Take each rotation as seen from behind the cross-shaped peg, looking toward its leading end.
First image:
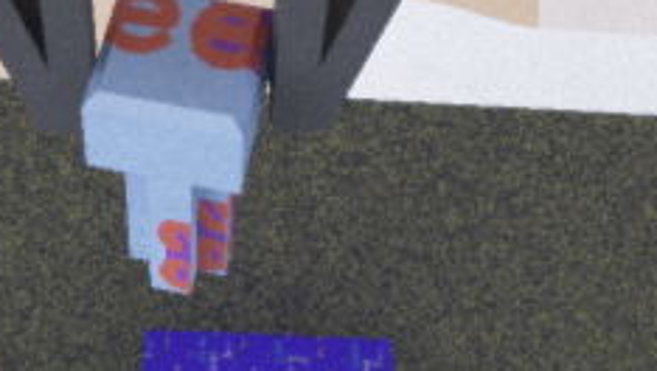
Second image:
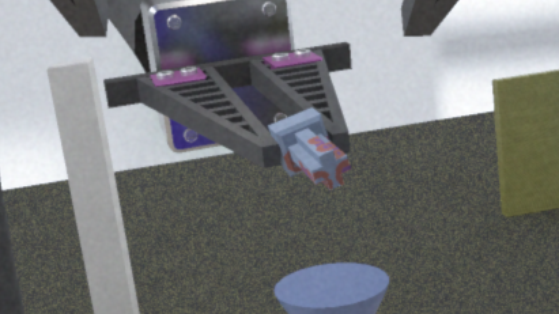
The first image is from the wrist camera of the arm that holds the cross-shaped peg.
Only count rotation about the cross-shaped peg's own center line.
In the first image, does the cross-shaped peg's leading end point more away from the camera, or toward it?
away
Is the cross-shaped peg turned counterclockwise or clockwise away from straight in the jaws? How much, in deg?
clockwise, 13°
